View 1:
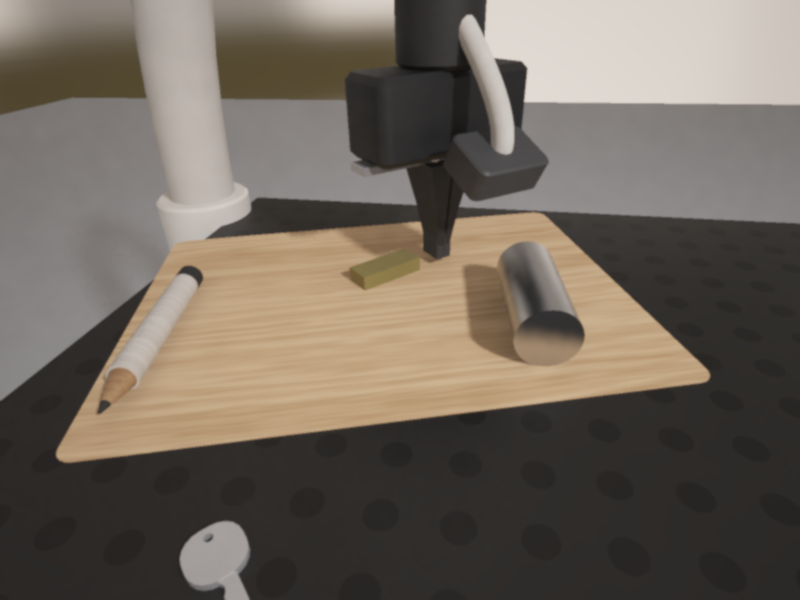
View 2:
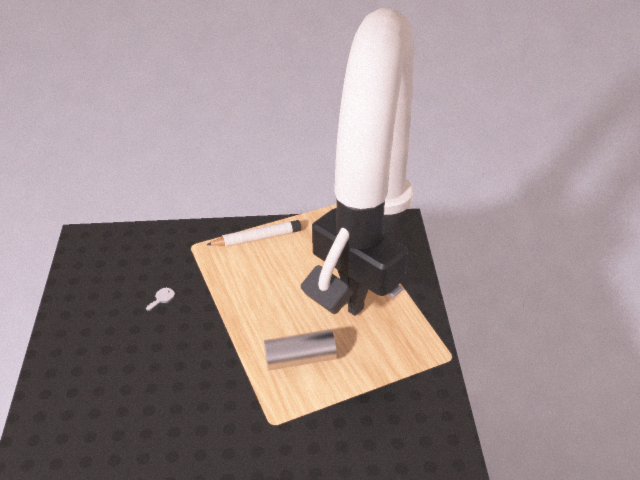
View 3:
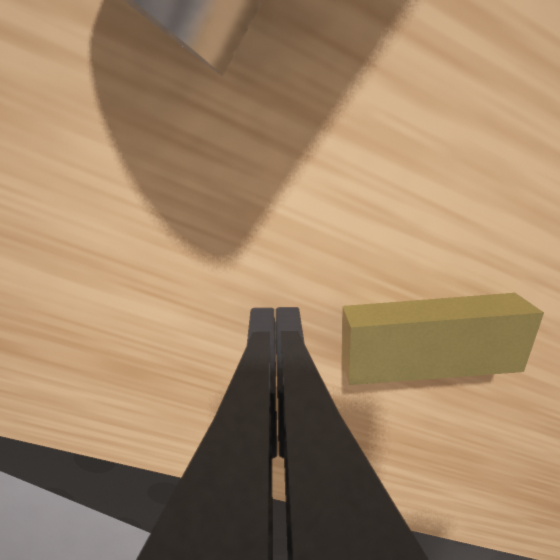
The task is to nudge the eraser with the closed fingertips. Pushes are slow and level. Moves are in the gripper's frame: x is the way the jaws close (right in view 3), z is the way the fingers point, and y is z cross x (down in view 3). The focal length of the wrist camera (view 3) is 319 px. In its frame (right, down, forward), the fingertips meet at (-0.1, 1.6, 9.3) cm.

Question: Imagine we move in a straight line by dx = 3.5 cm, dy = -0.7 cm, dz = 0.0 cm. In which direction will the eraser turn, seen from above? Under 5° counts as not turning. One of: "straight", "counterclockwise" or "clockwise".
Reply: clockwise

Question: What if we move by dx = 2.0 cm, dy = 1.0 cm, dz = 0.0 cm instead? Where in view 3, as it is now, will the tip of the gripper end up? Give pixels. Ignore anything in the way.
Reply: (341, 360)

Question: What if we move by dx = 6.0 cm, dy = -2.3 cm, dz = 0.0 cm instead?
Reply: (501, 257)

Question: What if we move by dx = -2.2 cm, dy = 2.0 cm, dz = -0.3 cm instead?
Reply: (205, 398)
